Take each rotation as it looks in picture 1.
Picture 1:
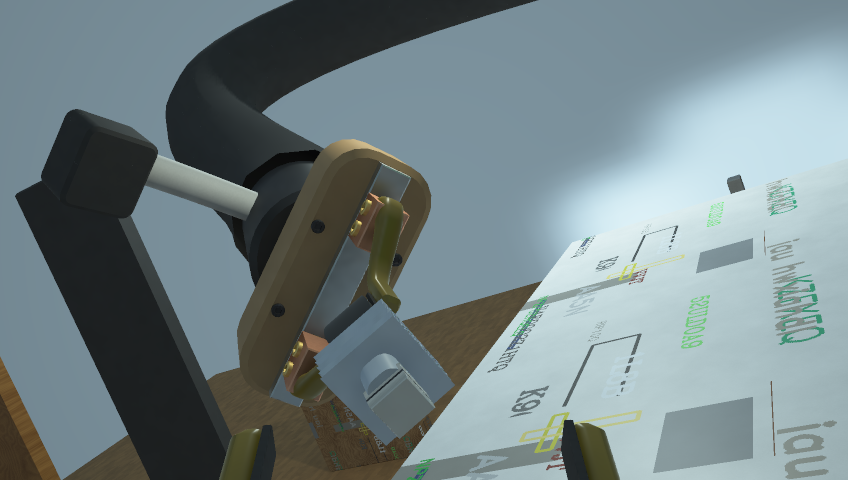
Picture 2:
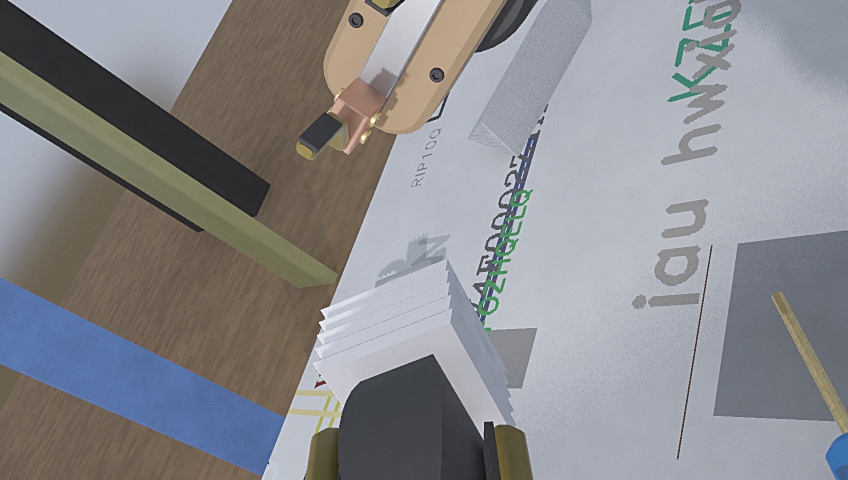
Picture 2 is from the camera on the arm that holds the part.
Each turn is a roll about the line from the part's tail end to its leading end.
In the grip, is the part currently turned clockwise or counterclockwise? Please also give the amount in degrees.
25 deg clockwise
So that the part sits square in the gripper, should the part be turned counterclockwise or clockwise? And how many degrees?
25 deg counterclockwise
